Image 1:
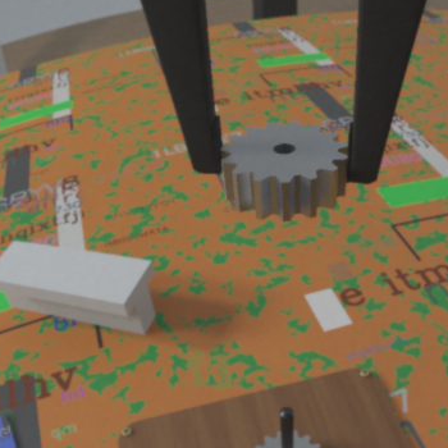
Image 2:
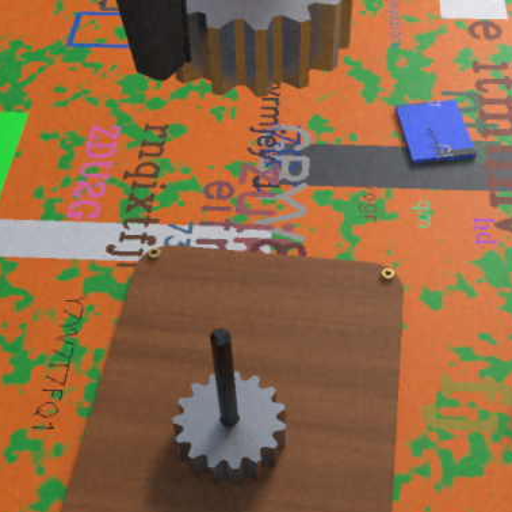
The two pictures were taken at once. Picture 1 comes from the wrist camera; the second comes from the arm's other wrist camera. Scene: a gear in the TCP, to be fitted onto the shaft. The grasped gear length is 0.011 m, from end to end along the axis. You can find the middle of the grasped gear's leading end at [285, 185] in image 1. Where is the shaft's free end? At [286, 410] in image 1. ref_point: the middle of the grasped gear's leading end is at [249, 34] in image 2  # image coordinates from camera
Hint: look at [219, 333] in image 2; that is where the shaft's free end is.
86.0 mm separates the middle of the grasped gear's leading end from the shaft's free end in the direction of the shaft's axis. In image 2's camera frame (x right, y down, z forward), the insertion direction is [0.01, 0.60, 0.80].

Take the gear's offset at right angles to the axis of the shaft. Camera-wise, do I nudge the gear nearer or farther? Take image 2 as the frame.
farther

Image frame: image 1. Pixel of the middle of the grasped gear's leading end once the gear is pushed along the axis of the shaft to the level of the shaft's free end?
[288, 383]

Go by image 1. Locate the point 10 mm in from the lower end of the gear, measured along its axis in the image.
[284, 152]

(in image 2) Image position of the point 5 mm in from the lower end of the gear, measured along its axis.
[249, 5]

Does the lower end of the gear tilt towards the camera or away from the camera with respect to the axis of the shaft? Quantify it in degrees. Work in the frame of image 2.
towards, 0.6 deg

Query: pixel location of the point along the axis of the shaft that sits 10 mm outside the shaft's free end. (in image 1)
[286, 394]

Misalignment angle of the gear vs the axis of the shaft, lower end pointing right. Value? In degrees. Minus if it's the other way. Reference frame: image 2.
-0.8

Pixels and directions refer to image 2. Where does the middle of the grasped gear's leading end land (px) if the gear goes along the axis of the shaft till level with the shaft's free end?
[264, 351]

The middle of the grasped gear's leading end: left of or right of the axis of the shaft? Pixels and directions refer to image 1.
right

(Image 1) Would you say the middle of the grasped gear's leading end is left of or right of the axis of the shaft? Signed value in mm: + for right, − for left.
1
